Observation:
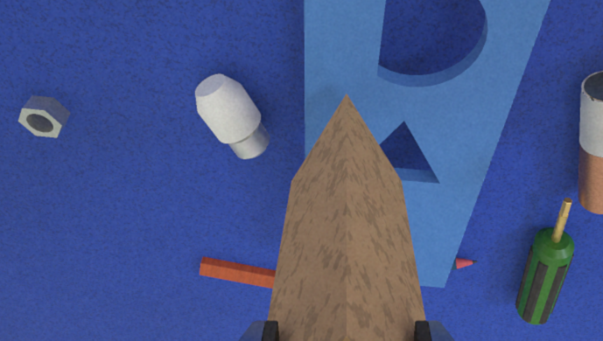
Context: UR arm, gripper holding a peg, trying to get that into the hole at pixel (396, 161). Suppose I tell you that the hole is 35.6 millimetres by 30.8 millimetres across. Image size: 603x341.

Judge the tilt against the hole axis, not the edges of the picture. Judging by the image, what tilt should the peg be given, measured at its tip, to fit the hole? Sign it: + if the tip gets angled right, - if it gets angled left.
4°
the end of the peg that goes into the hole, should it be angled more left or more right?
right
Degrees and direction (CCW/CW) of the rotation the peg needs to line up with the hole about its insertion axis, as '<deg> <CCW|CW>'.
4 CW
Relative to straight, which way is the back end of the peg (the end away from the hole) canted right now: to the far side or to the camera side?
Camera side
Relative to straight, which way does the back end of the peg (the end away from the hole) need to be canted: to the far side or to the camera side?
Far side
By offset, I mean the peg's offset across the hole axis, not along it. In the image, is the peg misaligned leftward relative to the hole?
Yes
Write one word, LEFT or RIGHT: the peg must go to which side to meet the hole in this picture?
RIGHT
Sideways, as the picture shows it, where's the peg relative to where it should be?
Too far left
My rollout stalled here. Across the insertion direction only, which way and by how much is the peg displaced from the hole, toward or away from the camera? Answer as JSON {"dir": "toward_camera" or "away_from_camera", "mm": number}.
{"dir": "toward_camera", "mm": 23.8}
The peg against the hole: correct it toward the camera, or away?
away
